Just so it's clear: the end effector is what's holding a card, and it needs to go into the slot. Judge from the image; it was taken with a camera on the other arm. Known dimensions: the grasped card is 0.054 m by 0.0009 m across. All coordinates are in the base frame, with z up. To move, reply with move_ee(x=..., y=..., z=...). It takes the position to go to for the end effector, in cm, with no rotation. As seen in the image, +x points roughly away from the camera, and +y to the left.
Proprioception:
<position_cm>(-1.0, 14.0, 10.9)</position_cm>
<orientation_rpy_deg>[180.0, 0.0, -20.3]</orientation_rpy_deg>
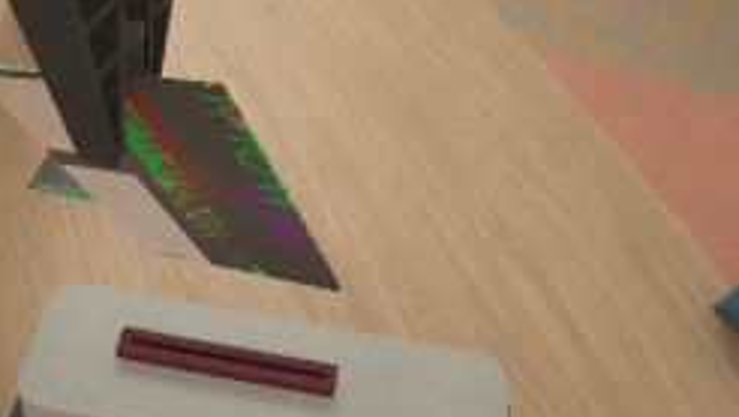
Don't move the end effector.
move_ee(x=-1.0, y=14.0, z=10.9)

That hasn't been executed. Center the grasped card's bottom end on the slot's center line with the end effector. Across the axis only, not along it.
move_ee(x=-1.1, y=14.2, z=10.9)
